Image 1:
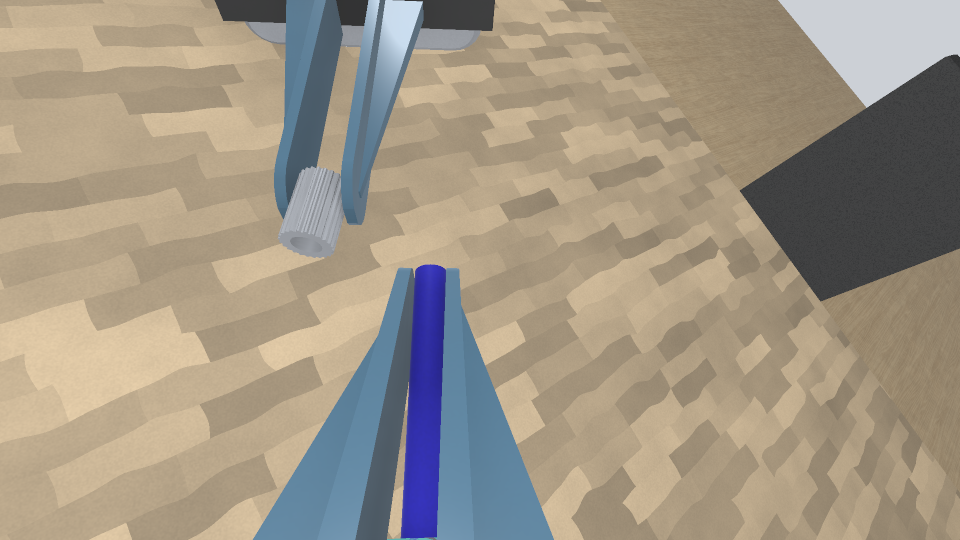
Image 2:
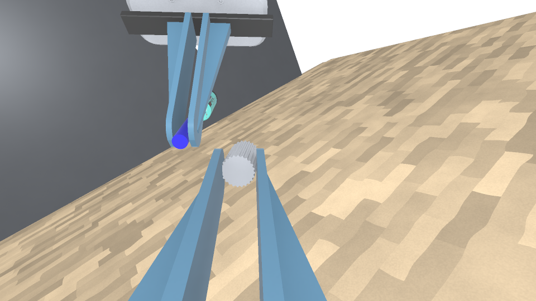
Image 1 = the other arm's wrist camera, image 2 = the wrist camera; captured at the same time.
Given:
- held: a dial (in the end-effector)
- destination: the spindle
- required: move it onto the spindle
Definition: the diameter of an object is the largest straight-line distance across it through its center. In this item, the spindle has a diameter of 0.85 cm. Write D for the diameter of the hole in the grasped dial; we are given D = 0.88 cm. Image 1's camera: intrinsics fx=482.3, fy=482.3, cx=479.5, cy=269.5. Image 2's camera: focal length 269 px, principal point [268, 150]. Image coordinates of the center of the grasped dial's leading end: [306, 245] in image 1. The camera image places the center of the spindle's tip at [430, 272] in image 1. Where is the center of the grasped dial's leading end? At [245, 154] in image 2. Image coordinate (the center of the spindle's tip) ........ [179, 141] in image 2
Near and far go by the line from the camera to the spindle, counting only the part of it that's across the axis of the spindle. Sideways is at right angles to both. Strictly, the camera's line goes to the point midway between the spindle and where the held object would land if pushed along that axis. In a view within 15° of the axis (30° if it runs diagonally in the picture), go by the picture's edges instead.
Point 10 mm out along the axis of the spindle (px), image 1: [432, 241]
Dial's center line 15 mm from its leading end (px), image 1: [320, 200]
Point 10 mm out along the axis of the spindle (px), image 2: [174, 149]
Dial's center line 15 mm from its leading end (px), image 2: [240, 165]
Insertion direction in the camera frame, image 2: [-0.06, -0.40, 0.91]
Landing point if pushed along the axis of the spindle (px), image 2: [245, 146]
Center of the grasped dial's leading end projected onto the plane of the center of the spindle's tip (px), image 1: [300, 277]

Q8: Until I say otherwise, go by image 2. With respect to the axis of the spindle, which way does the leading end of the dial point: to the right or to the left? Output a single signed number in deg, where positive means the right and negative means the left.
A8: 8

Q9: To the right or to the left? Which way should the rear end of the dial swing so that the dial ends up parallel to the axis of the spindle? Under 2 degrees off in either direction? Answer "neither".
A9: Right

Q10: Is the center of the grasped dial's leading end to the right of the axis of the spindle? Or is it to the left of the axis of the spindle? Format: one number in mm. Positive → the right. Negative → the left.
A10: 34

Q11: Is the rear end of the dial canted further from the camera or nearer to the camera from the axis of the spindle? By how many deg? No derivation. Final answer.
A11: 2 degrees nearer
